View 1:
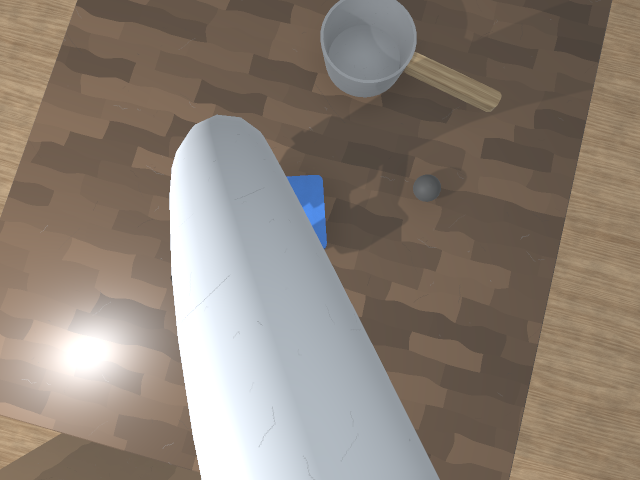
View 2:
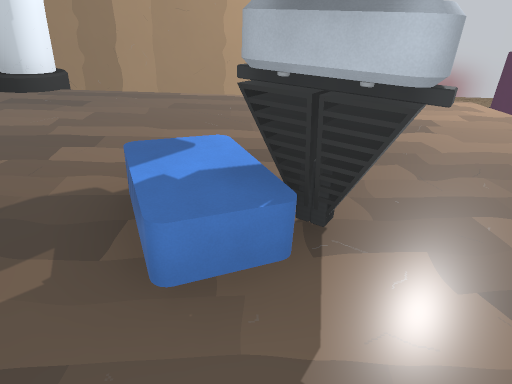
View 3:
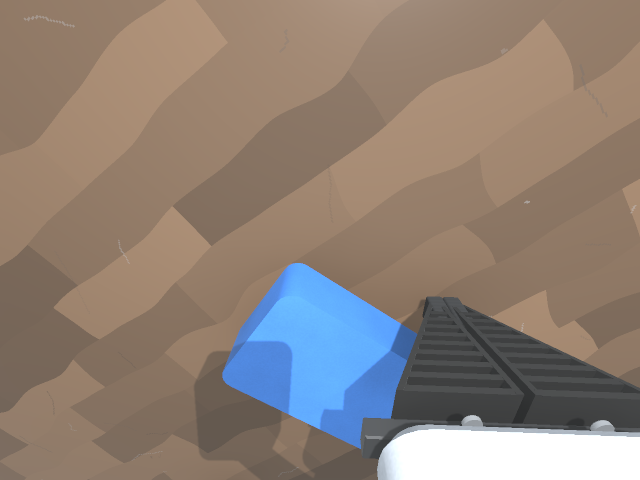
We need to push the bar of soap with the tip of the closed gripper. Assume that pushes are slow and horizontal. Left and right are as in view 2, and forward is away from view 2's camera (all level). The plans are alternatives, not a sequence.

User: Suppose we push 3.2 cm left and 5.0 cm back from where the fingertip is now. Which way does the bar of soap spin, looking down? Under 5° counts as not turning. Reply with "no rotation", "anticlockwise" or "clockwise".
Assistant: clockwise

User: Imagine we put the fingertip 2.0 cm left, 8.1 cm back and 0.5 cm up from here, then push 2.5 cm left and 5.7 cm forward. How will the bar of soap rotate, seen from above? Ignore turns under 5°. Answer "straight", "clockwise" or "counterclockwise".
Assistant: straight

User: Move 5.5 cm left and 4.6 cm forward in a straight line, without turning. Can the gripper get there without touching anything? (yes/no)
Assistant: no

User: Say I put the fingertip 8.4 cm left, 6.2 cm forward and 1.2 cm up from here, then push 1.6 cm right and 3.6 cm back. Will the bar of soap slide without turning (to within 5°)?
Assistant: Yes.

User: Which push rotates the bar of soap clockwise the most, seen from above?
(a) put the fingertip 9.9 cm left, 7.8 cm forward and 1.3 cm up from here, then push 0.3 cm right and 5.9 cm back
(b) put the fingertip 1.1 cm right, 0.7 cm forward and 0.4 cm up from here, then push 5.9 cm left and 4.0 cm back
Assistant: (b)

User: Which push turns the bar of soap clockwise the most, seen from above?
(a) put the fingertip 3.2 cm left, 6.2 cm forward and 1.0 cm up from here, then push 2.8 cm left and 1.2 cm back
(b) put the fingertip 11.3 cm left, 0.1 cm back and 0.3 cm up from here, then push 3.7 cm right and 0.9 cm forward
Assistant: (b)

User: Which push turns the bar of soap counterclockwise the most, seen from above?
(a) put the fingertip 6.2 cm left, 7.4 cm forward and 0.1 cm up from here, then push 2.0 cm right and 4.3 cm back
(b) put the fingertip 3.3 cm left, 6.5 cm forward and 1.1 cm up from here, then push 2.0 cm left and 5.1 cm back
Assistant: (b)

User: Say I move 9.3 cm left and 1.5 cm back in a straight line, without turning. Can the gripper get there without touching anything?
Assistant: No.

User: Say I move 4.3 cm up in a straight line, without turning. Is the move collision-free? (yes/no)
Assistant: yes
